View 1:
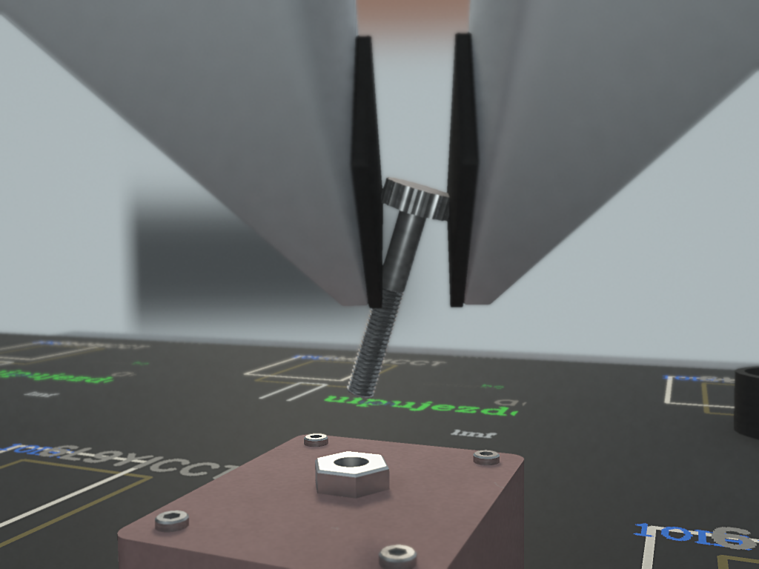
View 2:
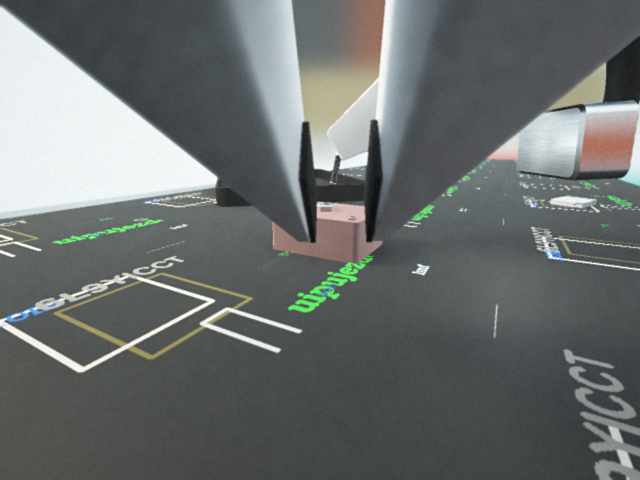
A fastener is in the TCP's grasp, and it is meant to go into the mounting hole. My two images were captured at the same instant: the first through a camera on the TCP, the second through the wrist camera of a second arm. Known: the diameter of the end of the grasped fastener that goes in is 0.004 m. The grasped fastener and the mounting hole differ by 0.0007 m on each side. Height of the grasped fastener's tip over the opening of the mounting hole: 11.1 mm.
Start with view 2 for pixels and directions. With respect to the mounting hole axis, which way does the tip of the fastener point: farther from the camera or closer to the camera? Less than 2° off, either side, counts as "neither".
closer
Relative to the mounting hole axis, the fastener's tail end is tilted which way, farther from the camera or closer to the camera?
farther
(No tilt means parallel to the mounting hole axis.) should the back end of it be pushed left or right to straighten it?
left
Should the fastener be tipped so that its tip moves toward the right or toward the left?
Its tip should move toward the right.
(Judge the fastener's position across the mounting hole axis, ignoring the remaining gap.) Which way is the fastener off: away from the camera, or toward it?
away
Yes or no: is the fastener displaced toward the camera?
No
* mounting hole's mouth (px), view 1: [351, 461]
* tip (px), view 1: [359, 392]
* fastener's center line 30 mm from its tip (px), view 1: [420, 187]
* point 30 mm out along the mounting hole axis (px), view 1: [348, 258]
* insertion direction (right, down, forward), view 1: [0.01, 1.00, 0.06]
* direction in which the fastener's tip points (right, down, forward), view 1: [-0.27, 0.94, 0.22]
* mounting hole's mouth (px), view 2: [325, 203]
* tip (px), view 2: [333, 183]
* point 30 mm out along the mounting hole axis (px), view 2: [326, 148]
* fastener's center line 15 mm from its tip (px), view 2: [338, 157]
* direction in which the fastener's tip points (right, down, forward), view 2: [-0.20, 0.98, -0.02]
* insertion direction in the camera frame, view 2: [-0.01, 0.97, 0.26]
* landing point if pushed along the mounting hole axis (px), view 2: [332, 203]
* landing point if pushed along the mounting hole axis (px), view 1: [361, 469]
